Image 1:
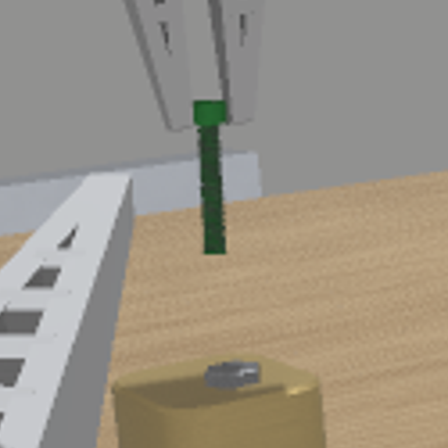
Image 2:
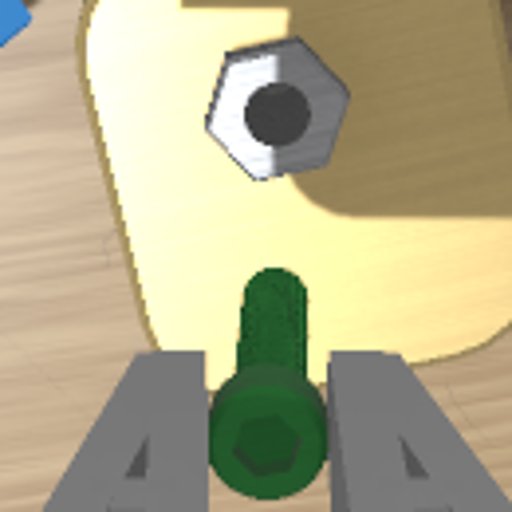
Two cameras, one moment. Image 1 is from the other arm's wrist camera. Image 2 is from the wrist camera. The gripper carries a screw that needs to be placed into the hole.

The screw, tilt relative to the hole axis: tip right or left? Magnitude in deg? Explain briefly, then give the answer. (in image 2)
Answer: Tip at (275, 297)
30 mm back along its center line: (267, 442)
If it were straight, that would be at (288, 445)
The difference has a component of 21.5 px left
At about 15.96 px/mm, that's 21.5 / 15.96 = 1.3 mm
Its rear end leans asin(1.3 / 30) = 2° that way, so its tip points right
Final answer: 2° right
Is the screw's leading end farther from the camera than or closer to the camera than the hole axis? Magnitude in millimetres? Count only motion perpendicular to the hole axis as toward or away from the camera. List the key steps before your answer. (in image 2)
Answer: Image 2: tip at (275, 297), hole at (277, 114)
Image 1: tip at (215, 253), hole at (231, 367)
Let g be the gap along the axis, d the offset away from image 2's camera, and s the offset to the right in image 2
s ≈ -1.6 mm
In image 2 it looks 13.2 mm out along the axis: 0.24 g + 0.97 d + 0.02 s = 13.2
In image 1 it looks 23.0 mm out along the axis: 0.97 g + 0.22 d - 0.07 s = 23.0
Solving: g = 21.7 mm, d = 8.3 mm
Final answer: 8.3 mm farther
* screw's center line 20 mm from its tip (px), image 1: (209, 154)
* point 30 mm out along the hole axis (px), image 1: (216, 217)
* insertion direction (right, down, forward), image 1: [0.09, 0.99, 0.14]
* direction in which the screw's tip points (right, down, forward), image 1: [0.04, 0.99, 0.14]
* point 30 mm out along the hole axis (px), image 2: (289, 219)
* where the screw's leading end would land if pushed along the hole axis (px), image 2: (267, 215)
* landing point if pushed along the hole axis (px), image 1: (225, 358)
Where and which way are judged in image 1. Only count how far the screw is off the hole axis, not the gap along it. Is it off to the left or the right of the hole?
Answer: left
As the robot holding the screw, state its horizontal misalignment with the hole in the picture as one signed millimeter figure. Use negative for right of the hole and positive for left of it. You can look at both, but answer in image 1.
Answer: +1.0 mm
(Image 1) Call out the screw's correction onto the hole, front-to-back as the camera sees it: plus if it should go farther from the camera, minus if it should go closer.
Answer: -8.4 mm
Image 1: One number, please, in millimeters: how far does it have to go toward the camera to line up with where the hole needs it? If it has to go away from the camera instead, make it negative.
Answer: +8.4 mm
